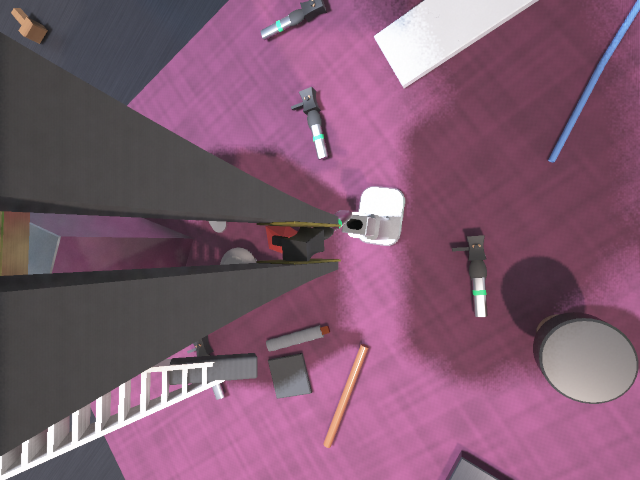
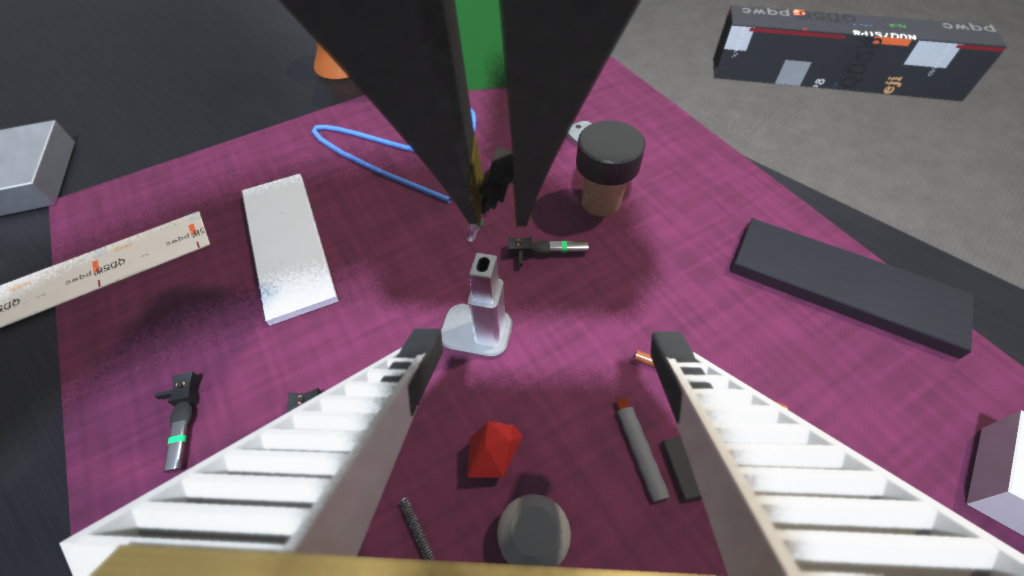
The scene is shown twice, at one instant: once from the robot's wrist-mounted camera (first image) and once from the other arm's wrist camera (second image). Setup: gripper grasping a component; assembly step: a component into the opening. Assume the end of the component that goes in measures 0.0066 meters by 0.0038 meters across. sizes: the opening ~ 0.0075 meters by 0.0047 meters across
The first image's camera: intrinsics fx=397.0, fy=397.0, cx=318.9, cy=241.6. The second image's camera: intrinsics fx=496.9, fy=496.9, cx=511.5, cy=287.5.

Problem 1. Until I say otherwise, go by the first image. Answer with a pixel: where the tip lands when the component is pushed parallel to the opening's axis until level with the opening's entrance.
(355, 216)

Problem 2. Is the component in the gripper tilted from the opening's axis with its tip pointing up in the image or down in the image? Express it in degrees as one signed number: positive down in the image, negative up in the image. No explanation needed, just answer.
-20

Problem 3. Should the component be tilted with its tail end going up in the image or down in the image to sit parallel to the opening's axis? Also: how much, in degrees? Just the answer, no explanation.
20 degrees up

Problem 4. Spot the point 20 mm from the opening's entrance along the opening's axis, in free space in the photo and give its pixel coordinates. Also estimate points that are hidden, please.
(342, 222)

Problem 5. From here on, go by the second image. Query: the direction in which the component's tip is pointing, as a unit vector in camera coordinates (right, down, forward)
[-0.31, 0.40, 0.86]

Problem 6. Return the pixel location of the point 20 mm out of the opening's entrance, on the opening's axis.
(479, 230)

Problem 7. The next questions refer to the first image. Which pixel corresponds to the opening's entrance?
(354, 224)

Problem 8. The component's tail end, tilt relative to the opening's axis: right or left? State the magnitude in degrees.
8 degrees left

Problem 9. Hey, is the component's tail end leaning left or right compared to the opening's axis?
left

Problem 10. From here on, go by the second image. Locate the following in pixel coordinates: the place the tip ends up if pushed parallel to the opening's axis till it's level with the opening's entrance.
(474, 263)

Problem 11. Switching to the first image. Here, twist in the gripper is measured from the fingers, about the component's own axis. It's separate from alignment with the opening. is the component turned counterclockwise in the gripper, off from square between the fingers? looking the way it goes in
no

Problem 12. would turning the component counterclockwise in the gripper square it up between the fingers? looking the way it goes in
yes

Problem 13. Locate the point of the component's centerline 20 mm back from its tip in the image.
(324, 229)

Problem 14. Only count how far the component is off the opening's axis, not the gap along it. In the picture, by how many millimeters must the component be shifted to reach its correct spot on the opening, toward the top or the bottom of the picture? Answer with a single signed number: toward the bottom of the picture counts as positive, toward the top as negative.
+3.3 mm

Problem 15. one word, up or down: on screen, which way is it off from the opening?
up

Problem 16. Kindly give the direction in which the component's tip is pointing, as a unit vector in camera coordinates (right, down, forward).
[0.44, -0.34, 0.83]

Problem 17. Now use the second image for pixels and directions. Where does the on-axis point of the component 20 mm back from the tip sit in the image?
(485, 204)

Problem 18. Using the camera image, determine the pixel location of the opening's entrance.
(483, 264)

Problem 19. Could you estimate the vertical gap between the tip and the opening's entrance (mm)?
17.1

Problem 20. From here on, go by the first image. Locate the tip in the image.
(345, 214)

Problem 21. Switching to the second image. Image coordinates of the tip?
(471, 234)

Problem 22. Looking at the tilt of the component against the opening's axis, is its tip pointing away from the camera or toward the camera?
away

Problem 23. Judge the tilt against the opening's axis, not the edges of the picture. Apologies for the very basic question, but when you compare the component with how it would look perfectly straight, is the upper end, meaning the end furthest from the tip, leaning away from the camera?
No
